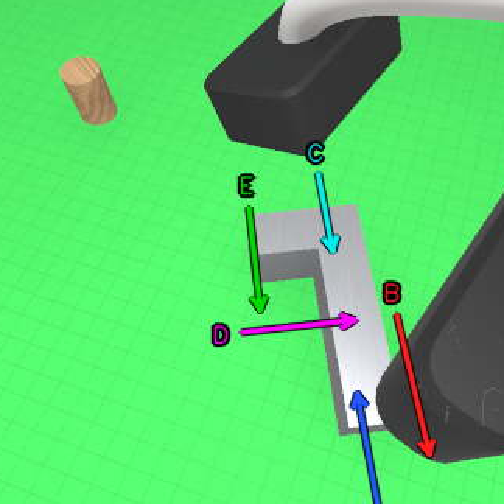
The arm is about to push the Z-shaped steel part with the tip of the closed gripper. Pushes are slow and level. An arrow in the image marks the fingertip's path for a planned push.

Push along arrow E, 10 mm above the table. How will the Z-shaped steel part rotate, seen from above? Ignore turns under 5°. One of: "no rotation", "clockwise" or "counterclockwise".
counterclockwise
